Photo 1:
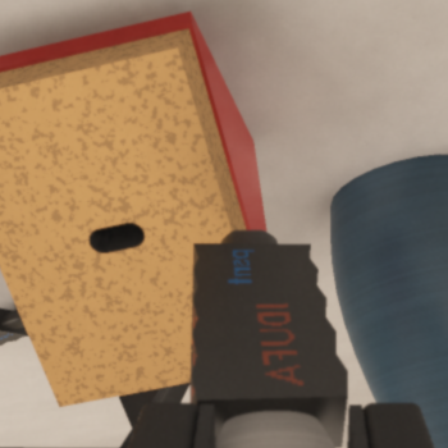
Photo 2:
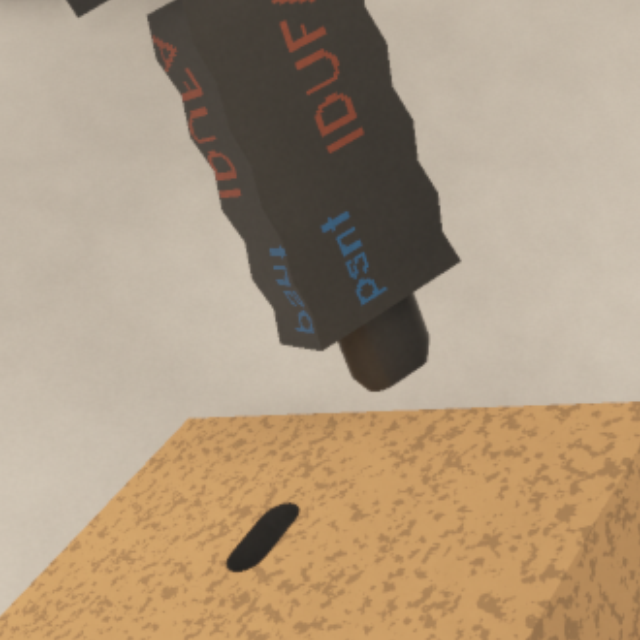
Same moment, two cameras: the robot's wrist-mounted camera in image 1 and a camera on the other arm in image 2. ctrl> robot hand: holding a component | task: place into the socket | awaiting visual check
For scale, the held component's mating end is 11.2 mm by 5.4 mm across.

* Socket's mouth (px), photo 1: [116, 238]
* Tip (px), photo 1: [248, 239]
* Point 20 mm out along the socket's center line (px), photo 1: [90, 296]
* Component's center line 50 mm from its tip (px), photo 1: [272, 434]
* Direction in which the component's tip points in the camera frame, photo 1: [-0.11, -0.33, 0.94]
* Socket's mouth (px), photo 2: [262, 536]
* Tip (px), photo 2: [397, 373]
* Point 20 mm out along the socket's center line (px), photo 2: [174, 397]
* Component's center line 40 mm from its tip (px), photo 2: [271, 48]
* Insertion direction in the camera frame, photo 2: [0.49, 0.76, 0.43]
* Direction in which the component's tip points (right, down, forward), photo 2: [0.41, 0.83, 0.39]
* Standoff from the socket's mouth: 3.0 mm
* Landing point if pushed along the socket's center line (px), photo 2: [407, 393]
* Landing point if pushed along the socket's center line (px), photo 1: [249, 231]
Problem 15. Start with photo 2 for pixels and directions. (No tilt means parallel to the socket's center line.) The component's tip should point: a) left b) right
b
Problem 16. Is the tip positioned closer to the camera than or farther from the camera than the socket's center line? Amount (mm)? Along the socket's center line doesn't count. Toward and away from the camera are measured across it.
Farther, 13.2 mm
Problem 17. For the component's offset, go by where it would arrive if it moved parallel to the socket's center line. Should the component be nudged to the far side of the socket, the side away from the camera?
No
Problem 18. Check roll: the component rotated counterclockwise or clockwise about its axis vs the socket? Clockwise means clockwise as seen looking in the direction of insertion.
Clockwise
